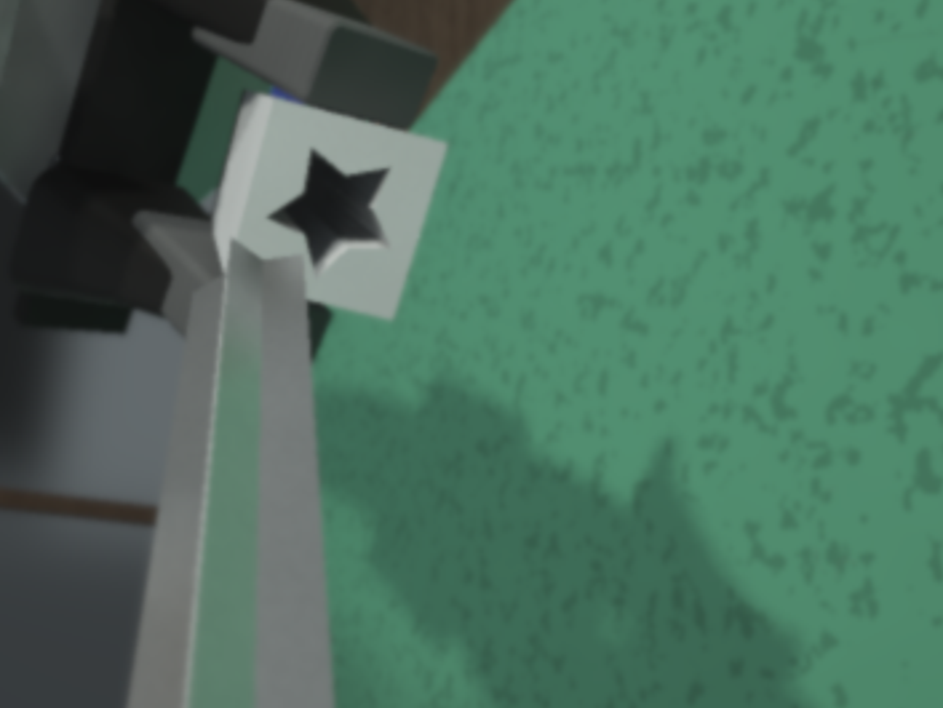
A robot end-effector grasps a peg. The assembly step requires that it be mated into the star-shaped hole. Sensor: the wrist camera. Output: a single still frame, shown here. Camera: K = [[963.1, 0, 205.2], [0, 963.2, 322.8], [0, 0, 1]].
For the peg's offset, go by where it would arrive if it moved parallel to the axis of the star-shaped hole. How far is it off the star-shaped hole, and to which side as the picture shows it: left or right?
10.7 mm to the left
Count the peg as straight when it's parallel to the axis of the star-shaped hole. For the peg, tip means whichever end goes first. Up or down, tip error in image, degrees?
Up 14°
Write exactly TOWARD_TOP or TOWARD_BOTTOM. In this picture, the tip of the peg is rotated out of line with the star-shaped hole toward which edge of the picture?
TOWARD_TOP
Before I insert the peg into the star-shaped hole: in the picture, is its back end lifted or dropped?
Dropped
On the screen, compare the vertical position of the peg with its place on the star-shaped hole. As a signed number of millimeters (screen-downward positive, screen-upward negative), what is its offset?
+6.5 mm
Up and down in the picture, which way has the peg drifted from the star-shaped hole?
Down
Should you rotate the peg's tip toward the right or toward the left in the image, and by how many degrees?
Toward the left, 5°
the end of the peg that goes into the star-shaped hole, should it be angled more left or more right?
left
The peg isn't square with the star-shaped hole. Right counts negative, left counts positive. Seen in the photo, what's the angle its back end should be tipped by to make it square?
-5°
